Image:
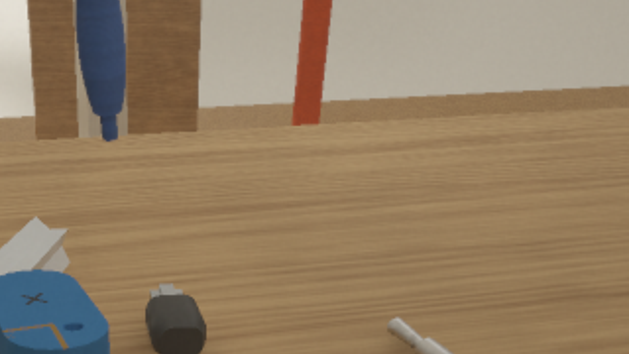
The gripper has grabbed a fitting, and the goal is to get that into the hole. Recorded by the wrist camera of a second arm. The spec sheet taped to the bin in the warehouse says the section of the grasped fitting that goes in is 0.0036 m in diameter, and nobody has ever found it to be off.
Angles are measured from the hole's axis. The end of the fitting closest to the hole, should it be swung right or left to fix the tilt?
It should be swung left.
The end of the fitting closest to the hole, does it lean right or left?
It leans right.
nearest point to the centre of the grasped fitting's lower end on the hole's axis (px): (65, 166)
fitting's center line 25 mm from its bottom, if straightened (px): (107, 8)
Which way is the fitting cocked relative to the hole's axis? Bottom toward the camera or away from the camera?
away
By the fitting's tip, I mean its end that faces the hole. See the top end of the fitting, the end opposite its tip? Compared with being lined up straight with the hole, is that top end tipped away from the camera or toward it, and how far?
Toward the camera, 13.5 degrees.
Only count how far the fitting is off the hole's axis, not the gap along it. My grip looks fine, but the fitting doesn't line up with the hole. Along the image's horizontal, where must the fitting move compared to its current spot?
To the left of it.
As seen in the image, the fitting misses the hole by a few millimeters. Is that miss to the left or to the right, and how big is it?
To the right, 9 mm
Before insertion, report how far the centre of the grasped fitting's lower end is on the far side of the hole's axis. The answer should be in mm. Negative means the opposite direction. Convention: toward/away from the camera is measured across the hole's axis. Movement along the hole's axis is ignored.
27
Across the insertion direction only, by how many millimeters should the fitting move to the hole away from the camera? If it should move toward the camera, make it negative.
-27 mm
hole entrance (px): (73, 326)
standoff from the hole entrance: 32 mm
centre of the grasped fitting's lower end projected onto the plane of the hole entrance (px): (113, 279)
